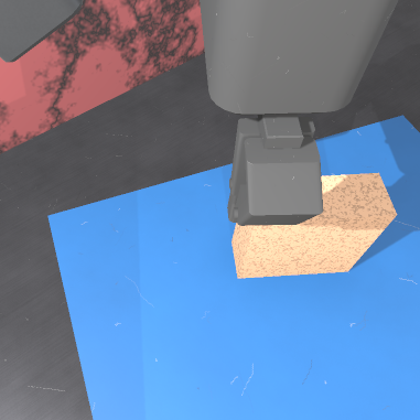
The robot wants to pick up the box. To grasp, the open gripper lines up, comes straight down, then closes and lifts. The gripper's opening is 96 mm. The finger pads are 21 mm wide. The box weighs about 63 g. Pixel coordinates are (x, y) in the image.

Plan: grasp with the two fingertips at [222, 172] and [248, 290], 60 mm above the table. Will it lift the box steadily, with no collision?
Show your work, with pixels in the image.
Way in: clear.
The fingers overlap it by 23 mm from their tips.
Width at the pads: 33 mm
Once gripped, the pads press on it head-on.
Weight: about 63 g
Center of mass: [301, 230], 45 mm horizontally from the middle of where it's gripped
The pads can hold that.
Answer: Yes.
